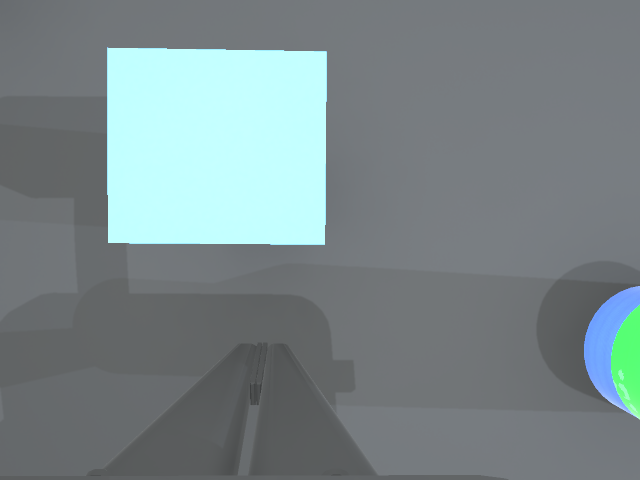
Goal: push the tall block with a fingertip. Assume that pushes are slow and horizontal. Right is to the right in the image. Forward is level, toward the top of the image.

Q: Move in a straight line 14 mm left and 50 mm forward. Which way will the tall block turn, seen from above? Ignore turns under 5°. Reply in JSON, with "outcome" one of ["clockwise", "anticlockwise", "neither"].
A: {"outcome": "clockwise"}

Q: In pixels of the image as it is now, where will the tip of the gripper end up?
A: (214, 178)

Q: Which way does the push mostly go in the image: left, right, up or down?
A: up

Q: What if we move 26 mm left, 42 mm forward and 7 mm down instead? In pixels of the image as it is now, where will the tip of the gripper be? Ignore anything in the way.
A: (177, 208)

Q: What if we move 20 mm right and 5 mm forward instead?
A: (332, 333)
